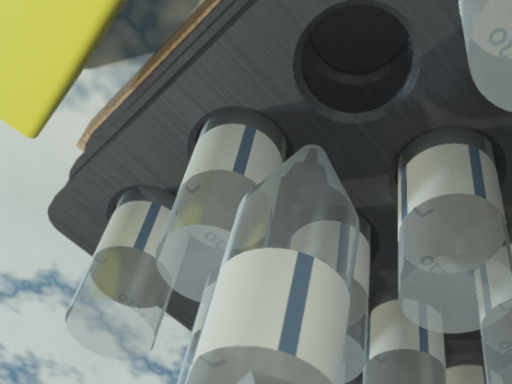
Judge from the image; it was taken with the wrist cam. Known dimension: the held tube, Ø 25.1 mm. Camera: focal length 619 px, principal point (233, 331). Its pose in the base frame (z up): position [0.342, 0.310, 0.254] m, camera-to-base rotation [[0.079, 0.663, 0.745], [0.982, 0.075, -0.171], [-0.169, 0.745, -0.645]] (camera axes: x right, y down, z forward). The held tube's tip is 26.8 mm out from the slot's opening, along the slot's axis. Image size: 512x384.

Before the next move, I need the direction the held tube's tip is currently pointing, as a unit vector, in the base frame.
[-0.08, 0.05, -1.00]
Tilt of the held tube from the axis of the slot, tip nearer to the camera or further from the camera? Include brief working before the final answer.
If it were straight, the held tube would be seen about 33° from end-on
It's seen about 38° from end-on
Its back end leans 38 - 33 = 5° further from the camera, so its tip points nearer to the camera
Final answer: nearer
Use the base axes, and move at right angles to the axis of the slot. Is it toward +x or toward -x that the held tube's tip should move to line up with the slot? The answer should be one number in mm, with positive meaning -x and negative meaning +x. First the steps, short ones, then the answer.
Move to the right ≈ 7.4 mm, along [0.07, 1.00, 0.00]
Move further from the camera ≈ -8.5 mm, along [1.00, -0.07, 0.00]
x: 7.4 × 0.07 + -8.5 × 1.0 = -8.0 mm
Final answer: 8.0
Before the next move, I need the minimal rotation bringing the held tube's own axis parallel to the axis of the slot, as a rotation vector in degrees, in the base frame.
[-3, -4, 0]
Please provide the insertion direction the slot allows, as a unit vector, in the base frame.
[0.00, 0.00, -1.00]
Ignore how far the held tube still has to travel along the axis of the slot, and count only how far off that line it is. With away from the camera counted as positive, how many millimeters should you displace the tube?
-8.5 mm
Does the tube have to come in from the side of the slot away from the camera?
Yes
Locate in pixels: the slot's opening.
(355, 65)
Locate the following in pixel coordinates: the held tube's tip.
(312, 156)
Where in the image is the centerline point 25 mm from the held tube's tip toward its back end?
(295, 233)
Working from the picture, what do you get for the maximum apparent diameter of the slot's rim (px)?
115
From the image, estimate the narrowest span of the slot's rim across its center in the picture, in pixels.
106
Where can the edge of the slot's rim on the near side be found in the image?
(364, 7)
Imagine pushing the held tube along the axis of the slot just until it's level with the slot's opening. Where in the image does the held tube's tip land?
(321, 96)
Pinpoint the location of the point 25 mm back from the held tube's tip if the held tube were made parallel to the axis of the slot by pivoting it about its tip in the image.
(301, 226)
